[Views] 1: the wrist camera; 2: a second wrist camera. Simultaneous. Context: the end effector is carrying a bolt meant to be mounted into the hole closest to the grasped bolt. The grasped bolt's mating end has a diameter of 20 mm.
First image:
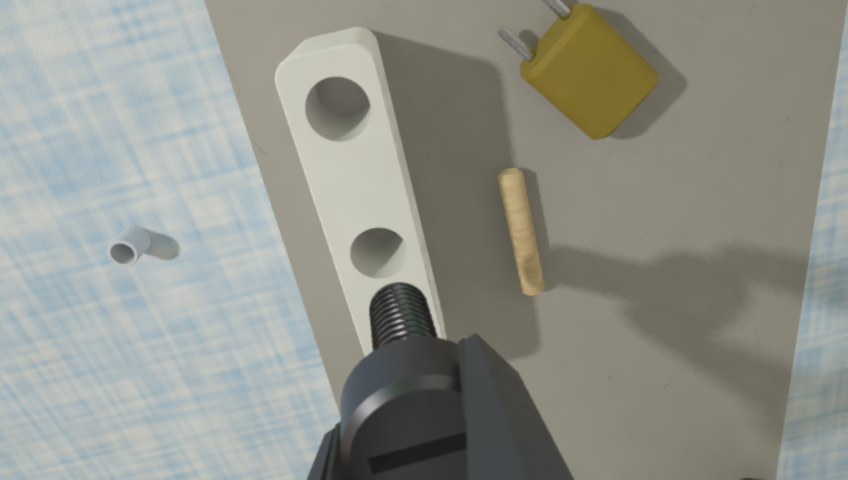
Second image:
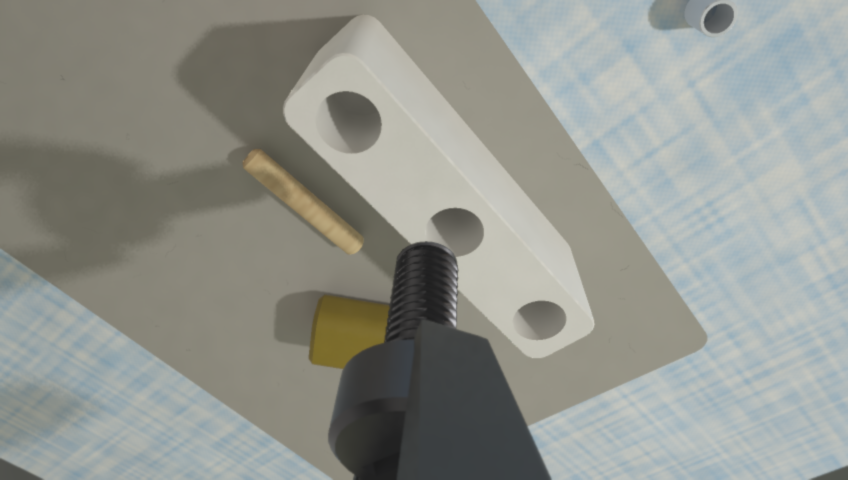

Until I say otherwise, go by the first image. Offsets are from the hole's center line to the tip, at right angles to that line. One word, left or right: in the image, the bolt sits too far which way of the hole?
right

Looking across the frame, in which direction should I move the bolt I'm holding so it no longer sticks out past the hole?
To the left.

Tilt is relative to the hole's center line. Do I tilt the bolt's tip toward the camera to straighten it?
Yes.

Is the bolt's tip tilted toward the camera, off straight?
No.

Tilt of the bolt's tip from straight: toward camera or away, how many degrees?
Away, 4°

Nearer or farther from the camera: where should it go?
nearer

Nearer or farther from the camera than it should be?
farther

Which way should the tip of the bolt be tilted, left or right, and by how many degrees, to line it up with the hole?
Right, 4 degrees

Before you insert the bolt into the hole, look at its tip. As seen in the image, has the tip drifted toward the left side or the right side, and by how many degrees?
The left side, 4 degrees
